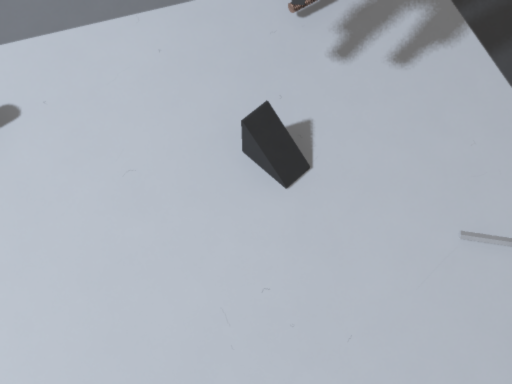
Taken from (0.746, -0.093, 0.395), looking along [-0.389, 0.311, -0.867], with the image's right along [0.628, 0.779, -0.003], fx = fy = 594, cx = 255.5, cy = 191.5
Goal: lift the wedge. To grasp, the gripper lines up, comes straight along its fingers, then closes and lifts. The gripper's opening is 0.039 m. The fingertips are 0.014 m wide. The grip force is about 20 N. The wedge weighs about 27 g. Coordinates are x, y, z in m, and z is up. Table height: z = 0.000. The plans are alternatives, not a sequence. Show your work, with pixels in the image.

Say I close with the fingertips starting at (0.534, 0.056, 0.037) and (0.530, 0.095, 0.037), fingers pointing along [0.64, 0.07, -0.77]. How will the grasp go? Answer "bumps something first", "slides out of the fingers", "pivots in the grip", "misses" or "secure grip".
Open fingertips: (234, 130) and (271, 100)
Their height above the table: 0.037 m
Way in: clear.
The fingers overlap it by 0.003 m from their tips.
Width at the pads: 0.026 m
Once gripped, the pads press on it head-on.
Weight: about 27 g
Center of mass: (269, 144)
The pads can hold that.
Answer: secure grip

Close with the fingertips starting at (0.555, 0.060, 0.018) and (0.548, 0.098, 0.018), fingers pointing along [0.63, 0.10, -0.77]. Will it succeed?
Open fingertips: (255, 160) and (288, 128)
Their height above the table: 0.018 m
Way in: clear.
The fingers overlap it by 0.032 m from their tips.
Width at the pads: 0.027 m
Once gripped, the pads press on it head-on.
Weight: about 27 g
Center of mass: (269, 144)
The pads can hold that.
Answer: Yes

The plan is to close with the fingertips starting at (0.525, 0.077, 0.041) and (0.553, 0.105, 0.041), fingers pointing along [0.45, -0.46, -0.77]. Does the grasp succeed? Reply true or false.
Open fingertips: (249, 104) and (301, 109)
Their height above the table: 0.041 m
Way in: clear.
The fingers overlap it by 0.004 m from their tips.
They meet a corner or a slope.
That's too steep for friction to hold.
Answer: false
